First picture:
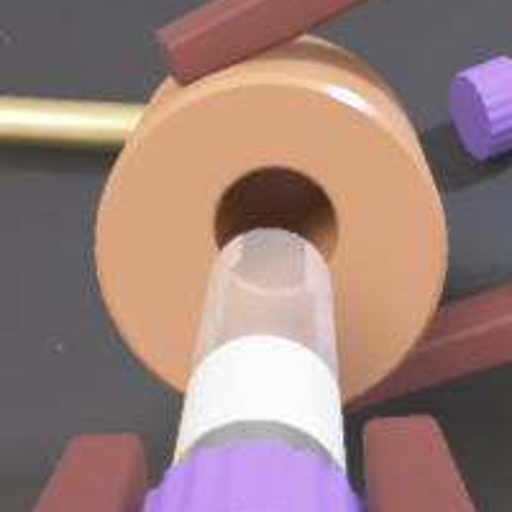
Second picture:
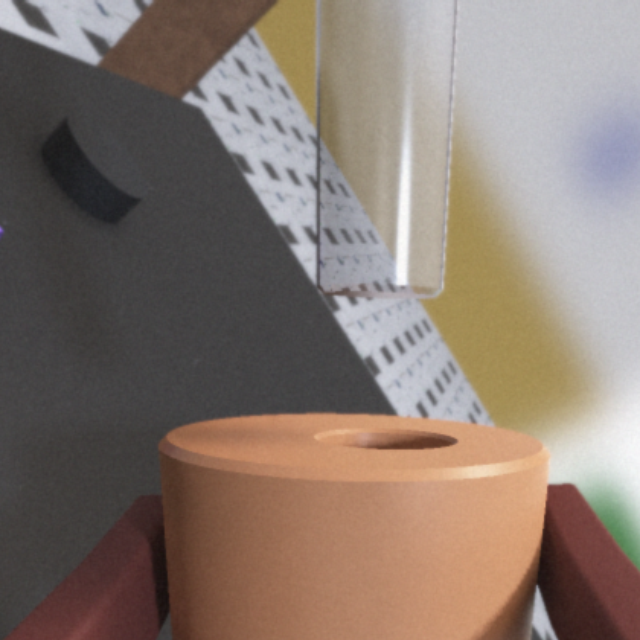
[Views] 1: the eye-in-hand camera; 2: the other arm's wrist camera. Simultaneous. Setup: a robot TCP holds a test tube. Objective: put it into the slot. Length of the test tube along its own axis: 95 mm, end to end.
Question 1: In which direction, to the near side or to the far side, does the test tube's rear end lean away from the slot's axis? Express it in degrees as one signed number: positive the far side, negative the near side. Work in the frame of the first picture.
0
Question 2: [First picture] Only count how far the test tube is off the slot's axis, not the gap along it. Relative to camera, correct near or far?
Near
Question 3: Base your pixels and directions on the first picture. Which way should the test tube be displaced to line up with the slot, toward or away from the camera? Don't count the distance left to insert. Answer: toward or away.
toward
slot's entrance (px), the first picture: [275, 232]
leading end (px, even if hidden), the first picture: [270, 286]
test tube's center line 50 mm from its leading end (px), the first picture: [262, 419]
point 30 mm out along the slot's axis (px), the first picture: [273, 289]
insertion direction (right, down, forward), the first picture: [0.00, -0.53, 0.85]
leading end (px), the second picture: [379, 295]
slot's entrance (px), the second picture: [386, 438]
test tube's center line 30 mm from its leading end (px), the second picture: [385, 78]
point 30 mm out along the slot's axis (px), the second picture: [392, 244]
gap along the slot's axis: 22.7 mm
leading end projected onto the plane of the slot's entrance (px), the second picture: [375, 436]
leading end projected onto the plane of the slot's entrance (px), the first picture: [272, 244]
